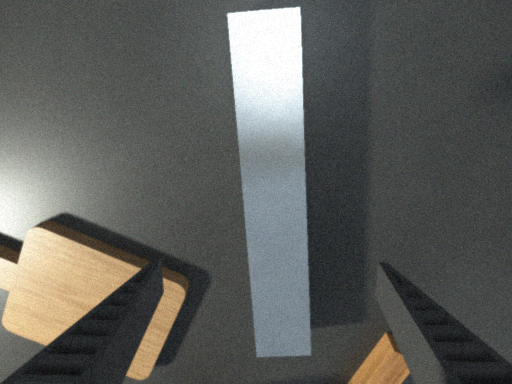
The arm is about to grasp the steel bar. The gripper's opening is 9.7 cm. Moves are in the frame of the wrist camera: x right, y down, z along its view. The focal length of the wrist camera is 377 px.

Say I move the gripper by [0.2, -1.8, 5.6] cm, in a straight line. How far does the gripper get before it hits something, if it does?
All the way
